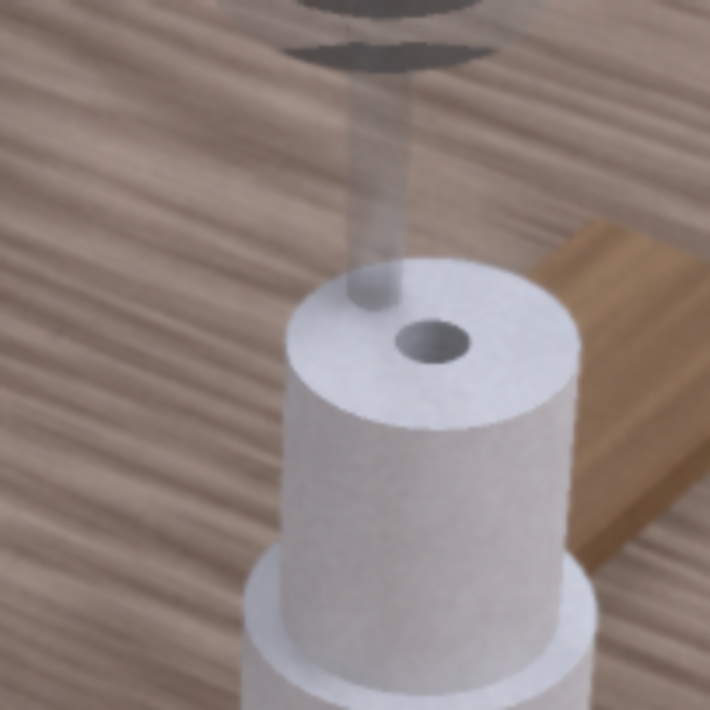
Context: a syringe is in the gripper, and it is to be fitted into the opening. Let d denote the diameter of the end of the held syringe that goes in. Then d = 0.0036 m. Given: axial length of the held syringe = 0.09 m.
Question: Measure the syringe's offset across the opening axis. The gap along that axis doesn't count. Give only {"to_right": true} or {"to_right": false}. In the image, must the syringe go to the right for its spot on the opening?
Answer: {"to_right": true}
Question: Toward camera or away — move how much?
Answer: 4 mm toward the camera.
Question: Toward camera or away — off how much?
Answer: 4 mm away from the camera.
